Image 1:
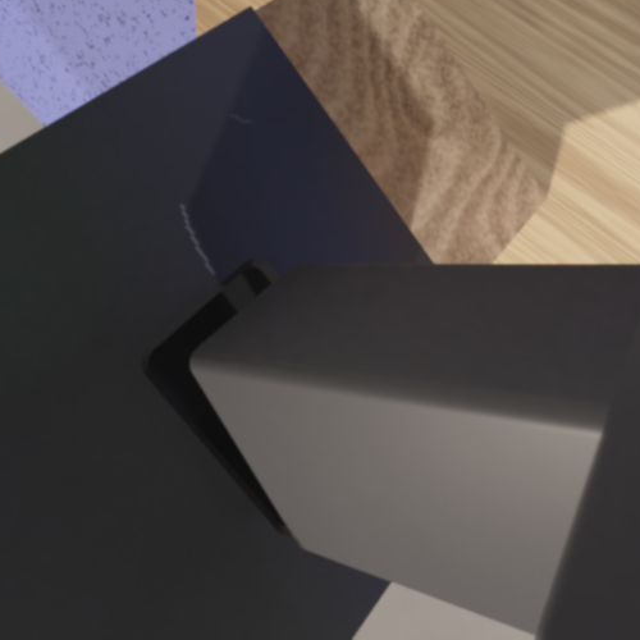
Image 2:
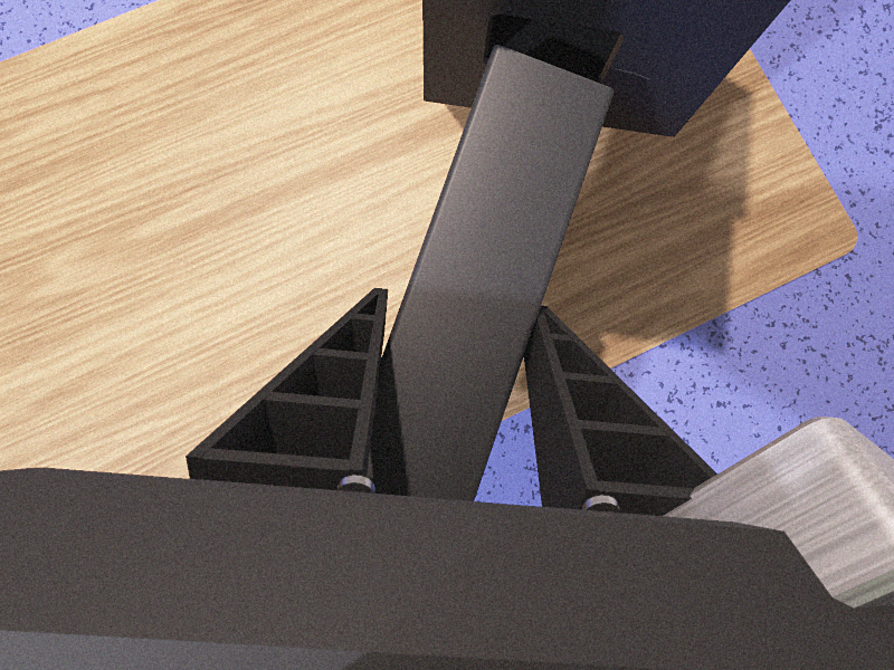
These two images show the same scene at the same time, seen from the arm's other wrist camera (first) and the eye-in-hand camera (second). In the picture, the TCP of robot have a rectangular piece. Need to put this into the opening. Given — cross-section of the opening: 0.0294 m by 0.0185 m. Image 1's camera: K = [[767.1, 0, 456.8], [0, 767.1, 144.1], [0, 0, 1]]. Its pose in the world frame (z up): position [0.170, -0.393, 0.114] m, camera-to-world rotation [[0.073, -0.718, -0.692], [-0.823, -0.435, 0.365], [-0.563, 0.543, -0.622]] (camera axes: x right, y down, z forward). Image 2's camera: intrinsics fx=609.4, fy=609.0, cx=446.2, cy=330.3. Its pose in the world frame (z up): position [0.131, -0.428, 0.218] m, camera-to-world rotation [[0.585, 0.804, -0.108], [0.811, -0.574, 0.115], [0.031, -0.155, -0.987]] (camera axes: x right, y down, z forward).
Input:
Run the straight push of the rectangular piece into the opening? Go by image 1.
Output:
No. Tilt the rectangular piece's rear end 3.8 degrees up in the image and 11.8 degrees towards the camera, pivoting on its tip. Turn it 3.6 degrees counterclockwise, as seen from its rear end. Shift the rectangular piece 1 mm up in the image and 1 mm away from the camera. Then guide it straight in.
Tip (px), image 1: [303, 403]
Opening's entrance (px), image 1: [273, 393]
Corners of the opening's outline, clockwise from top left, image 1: [144, 360], [257, 260], [382, 421], [290, 533]
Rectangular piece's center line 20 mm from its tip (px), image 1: [426, 426]
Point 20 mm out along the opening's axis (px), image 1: [353, 398]
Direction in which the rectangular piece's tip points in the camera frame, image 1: [-0.76, 0.10, 0.64]
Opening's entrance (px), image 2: [549, 50]
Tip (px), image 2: [546, 85]
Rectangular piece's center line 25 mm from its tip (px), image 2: [512, 181]
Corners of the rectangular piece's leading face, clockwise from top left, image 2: [494, 42], [616, 89], [591, 121], [483, 80]
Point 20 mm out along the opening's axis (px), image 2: [540, 126]
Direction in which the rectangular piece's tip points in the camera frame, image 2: [0.33, -0.94, 0.07]
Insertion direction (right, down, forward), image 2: [0.14, -0.98, 0.16]
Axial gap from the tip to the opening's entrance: 10 mm
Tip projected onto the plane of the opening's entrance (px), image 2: [550, 47]
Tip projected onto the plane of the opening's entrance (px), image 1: [266, 401]
